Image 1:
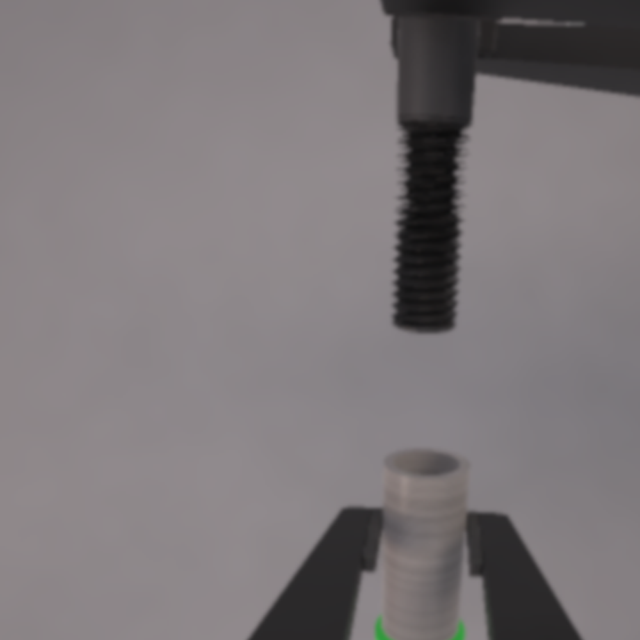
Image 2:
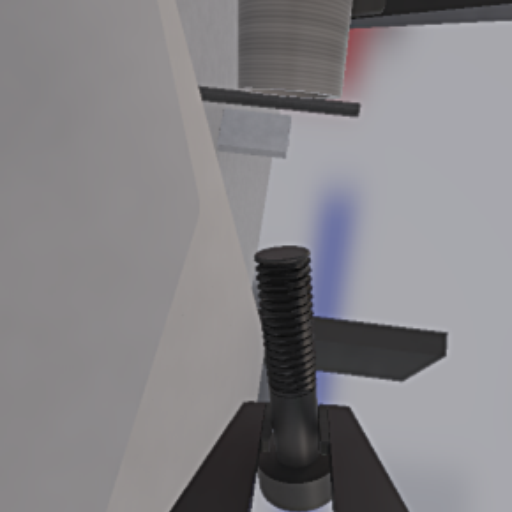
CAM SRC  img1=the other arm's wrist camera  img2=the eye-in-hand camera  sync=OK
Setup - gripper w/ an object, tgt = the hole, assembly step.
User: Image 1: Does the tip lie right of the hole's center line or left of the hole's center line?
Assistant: left
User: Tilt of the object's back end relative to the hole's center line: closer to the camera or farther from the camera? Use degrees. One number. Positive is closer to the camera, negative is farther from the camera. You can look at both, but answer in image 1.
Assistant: 8
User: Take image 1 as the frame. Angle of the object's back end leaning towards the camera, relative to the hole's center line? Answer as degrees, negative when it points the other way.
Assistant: 8
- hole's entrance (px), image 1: (426, 462)
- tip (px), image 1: (423, 325)
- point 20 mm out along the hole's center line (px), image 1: (431, 361)
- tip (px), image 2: (281, 252)
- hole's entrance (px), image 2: (289, 93)
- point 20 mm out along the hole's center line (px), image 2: (282, 219)
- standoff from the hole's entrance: 26.5 mm
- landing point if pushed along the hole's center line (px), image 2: (291, 94)
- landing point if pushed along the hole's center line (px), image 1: (418, 462)
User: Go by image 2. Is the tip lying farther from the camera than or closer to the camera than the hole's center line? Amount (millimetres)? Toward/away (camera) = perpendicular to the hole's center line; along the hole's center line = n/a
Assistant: farther, 1.6 mm
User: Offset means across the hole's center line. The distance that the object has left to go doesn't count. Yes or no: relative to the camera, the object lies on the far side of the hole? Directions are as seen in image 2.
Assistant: Yes
